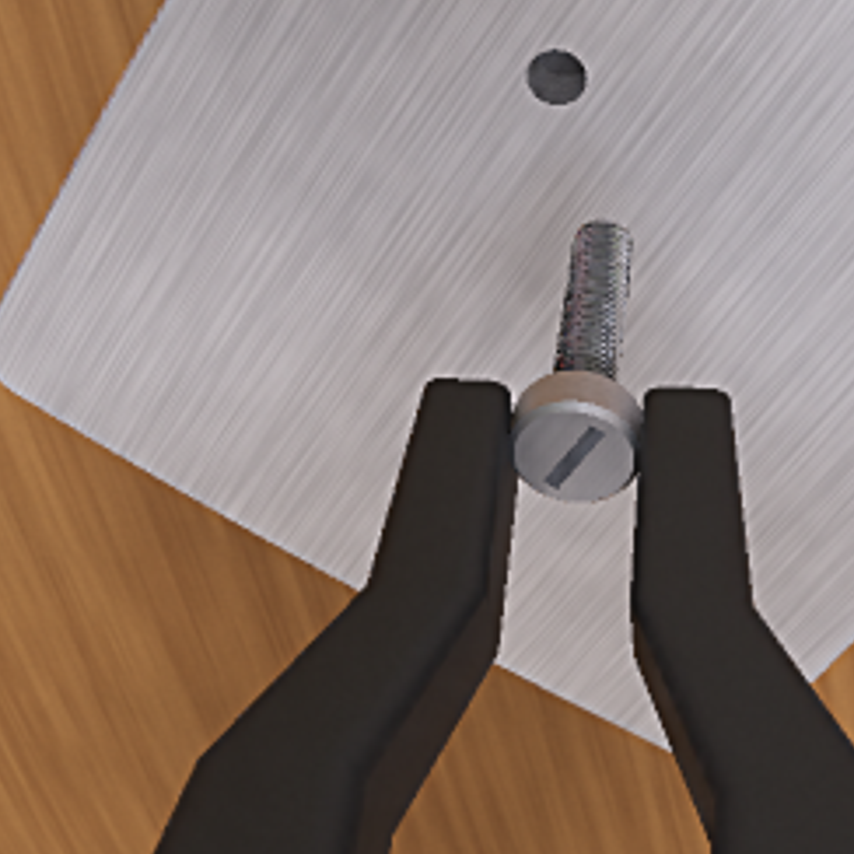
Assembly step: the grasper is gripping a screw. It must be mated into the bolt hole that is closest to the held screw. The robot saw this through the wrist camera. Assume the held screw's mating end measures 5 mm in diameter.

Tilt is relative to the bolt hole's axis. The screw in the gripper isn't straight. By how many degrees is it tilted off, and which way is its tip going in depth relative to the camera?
4°, tip toward the camera

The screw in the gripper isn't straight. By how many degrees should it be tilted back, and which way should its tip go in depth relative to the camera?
4°, tip away from the camera

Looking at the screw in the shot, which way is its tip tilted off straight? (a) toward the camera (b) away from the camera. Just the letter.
a

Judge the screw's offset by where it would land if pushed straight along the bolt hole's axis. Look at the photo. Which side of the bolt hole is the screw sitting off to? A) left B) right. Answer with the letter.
B
